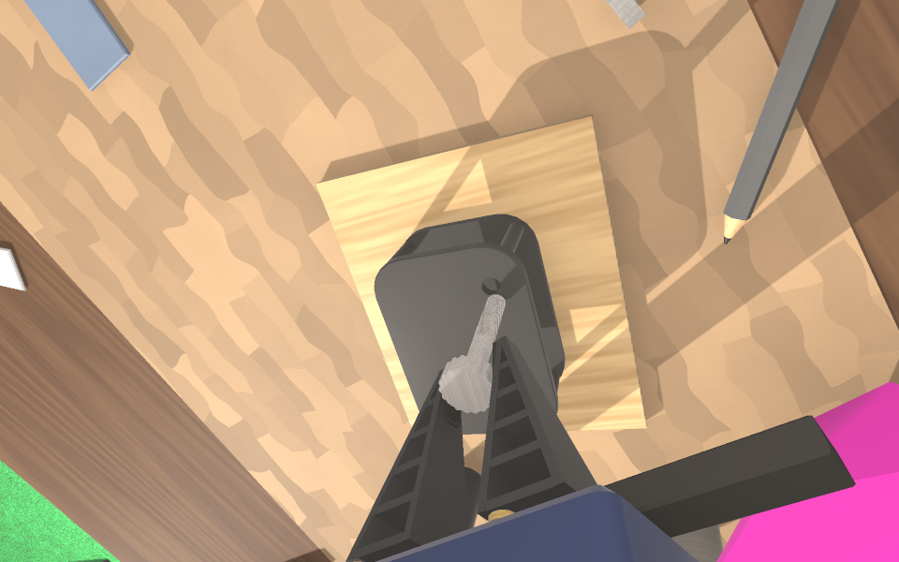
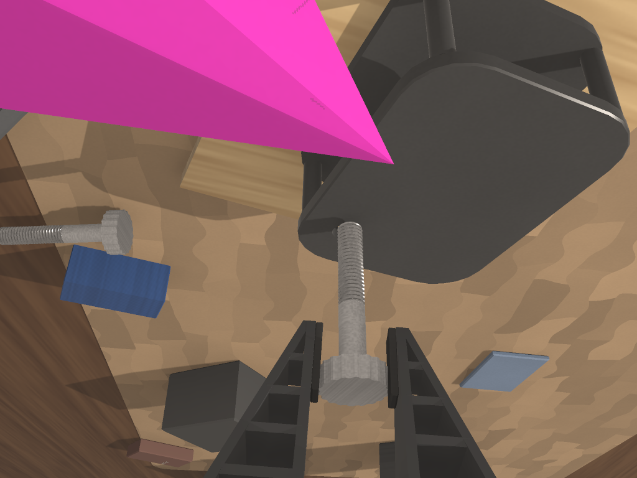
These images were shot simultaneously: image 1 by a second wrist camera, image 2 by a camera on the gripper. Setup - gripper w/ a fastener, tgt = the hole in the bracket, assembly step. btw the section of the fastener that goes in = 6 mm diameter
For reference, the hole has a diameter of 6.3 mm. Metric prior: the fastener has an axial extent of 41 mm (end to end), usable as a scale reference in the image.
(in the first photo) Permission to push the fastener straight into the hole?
No. Tilt the fastener's tail end 2° left and 2° towards the camera, pivoting on its tip. Move the fastener 3 mm left and 3 mm towards the camera. Then guide it straight in.
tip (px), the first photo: (496, 302)
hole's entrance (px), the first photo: (491, 286)
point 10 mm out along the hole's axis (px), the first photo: (484, 302)
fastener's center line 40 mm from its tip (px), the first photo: (468, 387)
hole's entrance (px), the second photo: (344, 232)
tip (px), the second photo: (349, 228)
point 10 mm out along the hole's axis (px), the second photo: (345, 267)
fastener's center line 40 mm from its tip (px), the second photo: (353, 385)
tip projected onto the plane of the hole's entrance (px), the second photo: (349, 221)
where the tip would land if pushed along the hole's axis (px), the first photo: (497, 299)
